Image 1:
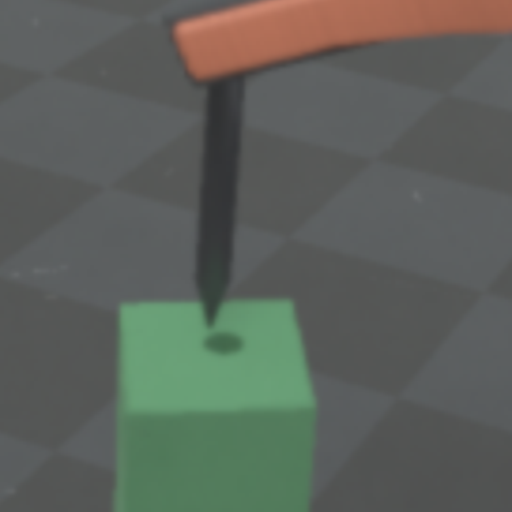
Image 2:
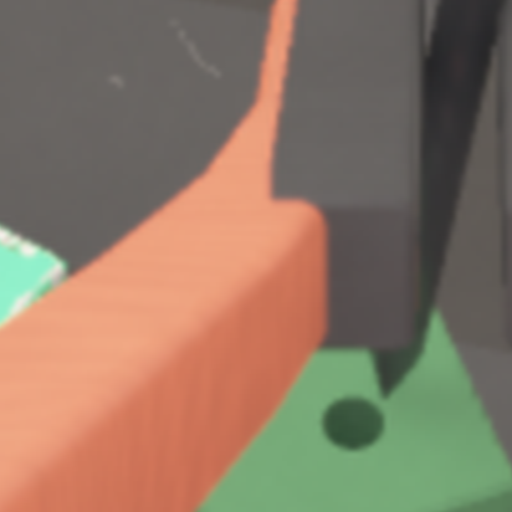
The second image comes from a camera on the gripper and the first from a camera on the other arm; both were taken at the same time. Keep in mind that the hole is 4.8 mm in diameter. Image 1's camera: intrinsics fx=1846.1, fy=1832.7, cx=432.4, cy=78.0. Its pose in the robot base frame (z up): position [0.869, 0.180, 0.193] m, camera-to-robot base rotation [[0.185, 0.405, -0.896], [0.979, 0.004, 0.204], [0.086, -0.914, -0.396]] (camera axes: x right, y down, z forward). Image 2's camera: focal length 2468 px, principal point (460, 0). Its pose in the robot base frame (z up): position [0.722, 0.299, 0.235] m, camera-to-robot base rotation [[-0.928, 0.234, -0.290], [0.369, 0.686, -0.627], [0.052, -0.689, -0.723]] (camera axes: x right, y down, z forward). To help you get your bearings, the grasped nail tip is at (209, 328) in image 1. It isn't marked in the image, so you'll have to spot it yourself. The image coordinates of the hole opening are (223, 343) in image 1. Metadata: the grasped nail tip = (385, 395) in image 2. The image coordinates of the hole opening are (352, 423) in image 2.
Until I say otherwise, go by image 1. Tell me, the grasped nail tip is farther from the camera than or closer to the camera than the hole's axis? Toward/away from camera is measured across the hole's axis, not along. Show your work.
Image 1: tip at (209, 328), hole at (223, 343)
Image 2: tip at (385, 395), hole at (352, 423)
Let g be the gap along the axis, d the offset away from image 1's camera, and s the offset to the right in image 1
s ≈ -1.7 mm
In image 1 it looks 1.7 mm out along the axis: 0.85 g + 0.53 d = 1.7
In image 2 it looks 2.4 mm across the axis (right is positive): 0.96 d + 0.27 s = 2.4
Solving: g = 0.1 mm, d = 3.0 mm
Answer: farther
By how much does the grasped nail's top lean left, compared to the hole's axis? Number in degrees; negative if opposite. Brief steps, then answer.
Tip at (209, 328)
20 mm back along its center line: (219, 172)
If it were straight, that would be at (216, 179)
The difference has a component of 3.5 px right
At about 8.76 px/mm, that's 3.5 / 8.76 = 0.4 mm
Its top leans asin(0.4 / 20) = 1° that way, so its tip points left
Answer: -1
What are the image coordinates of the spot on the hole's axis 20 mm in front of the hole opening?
(230, 192)
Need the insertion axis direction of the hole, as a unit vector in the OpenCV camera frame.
[-0.09, 0.91, 0.40]
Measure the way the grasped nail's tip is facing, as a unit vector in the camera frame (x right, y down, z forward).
[-0.10, 0.95, 0.31]
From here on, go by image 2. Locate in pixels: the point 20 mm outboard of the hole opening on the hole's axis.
(358, 262)
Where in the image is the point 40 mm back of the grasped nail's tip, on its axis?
(462, 44)
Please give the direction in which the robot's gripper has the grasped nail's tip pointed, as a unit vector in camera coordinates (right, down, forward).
[-0.15, 0.69, 0.71]
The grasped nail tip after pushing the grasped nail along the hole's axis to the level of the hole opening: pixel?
(385, 396)
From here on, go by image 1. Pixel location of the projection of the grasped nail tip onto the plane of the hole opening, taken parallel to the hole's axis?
(209, 329)
